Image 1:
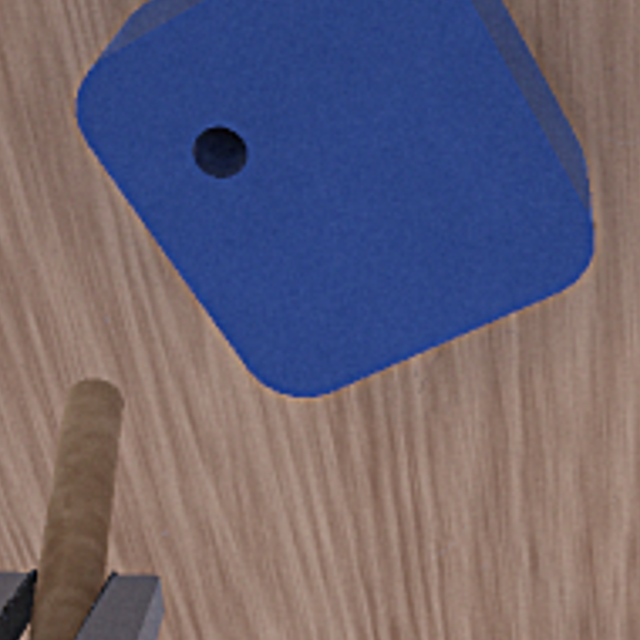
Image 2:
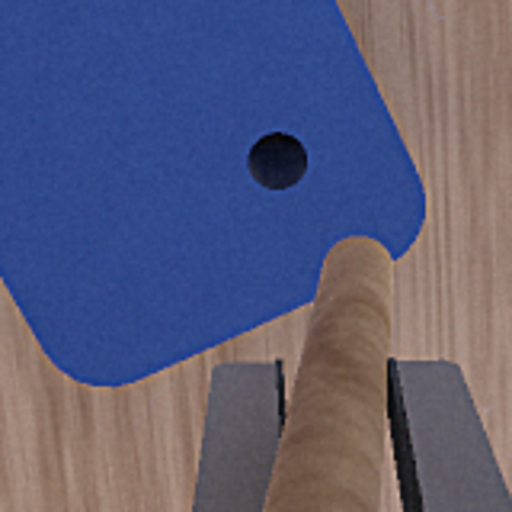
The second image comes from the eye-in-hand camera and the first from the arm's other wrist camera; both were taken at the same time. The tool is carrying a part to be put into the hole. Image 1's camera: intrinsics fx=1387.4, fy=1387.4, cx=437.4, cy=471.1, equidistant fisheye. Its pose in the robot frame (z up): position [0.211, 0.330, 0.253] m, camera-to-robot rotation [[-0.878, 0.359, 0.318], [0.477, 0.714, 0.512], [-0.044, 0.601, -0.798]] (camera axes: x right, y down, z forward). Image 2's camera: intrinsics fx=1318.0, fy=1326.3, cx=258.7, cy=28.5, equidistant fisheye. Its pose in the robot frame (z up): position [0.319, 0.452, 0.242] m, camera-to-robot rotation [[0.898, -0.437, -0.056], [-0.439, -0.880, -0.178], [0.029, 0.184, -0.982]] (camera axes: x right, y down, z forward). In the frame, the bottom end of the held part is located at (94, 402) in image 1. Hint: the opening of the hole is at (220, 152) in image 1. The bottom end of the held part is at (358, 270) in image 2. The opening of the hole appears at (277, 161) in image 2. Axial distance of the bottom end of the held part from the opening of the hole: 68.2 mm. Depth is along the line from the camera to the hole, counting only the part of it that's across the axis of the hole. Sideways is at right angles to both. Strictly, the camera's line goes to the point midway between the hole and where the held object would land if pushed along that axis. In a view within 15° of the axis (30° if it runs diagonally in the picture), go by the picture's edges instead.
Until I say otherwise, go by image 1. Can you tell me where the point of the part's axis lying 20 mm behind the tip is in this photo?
(81, 499)

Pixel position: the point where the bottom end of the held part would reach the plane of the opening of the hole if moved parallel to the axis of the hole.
(189, 188)

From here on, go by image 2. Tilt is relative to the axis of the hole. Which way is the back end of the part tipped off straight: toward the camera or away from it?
The back end is tipped toward the camera.

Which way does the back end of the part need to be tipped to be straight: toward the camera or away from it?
The back end needs to be tipped away from the camera.

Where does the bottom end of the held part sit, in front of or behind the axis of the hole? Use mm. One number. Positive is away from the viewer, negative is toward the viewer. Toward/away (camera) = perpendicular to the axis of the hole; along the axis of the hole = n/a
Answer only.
-5.3

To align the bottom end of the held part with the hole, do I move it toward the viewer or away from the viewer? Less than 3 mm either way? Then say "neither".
Away

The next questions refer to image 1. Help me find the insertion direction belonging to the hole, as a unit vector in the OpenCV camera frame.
[0.04, -0.60, 0.80]

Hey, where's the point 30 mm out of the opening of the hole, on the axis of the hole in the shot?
(186, 229)

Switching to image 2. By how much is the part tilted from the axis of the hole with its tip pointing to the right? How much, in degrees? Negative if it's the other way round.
7

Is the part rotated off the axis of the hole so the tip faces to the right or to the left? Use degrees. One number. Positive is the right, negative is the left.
7

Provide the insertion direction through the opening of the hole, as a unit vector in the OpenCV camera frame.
[-0.03, -0.18, 0.98]

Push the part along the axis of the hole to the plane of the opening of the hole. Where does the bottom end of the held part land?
(316, 121)

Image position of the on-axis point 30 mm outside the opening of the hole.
(286, 220)

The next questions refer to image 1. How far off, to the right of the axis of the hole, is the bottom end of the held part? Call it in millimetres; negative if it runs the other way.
-2.3

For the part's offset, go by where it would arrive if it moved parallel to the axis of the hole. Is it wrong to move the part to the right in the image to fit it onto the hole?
No
